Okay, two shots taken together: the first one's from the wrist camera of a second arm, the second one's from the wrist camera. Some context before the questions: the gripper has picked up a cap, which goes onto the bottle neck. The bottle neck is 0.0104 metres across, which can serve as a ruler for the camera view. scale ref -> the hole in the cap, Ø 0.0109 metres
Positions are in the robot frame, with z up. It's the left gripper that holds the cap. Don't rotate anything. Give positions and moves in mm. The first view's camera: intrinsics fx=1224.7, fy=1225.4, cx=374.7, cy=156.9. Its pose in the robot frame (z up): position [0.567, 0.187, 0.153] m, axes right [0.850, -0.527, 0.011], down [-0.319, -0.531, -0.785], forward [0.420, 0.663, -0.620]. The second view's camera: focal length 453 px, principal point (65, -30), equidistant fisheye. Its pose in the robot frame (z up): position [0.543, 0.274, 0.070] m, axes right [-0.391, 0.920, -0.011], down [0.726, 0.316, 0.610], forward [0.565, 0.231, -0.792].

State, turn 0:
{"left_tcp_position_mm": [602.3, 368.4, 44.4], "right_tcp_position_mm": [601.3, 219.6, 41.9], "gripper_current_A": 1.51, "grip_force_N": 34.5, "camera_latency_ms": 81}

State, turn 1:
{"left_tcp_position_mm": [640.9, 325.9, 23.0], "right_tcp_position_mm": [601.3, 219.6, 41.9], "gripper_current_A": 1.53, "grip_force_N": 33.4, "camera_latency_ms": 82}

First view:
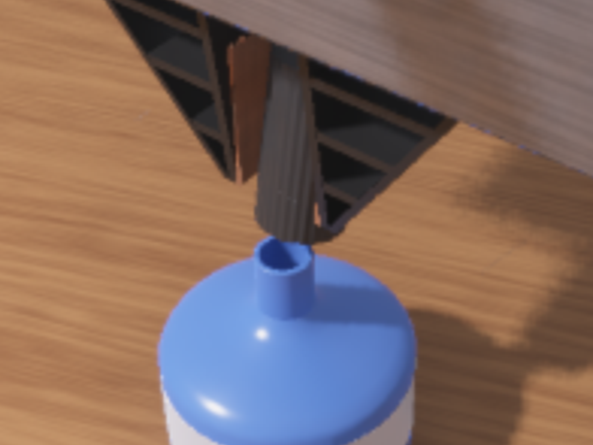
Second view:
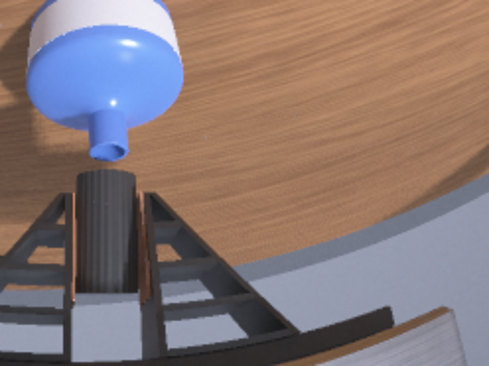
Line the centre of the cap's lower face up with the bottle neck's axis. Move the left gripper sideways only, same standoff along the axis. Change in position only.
[-4.0, -0.8, 0.0]
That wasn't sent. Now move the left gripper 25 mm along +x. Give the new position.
[665.9, 325.9, 23.0]
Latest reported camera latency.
82 ms
